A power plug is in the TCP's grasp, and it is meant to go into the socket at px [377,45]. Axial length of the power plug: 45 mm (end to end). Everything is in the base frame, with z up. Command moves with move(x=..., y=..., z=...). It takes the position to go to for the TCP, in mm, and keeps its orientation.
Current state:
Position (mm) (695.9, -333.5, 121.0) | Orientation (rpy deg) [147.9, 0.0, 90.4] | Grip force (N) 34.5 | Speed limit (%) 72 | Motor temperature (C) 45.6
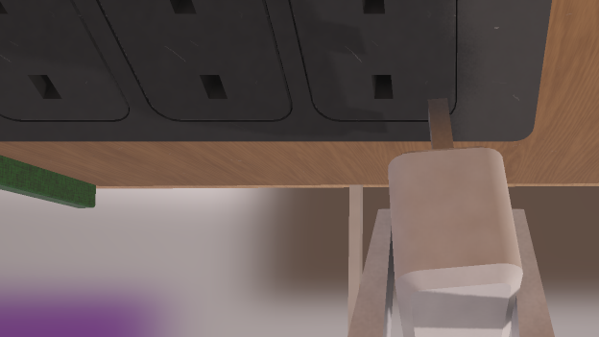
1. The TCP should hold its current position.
move(x=695.9, y=-333.5, z=121.0)
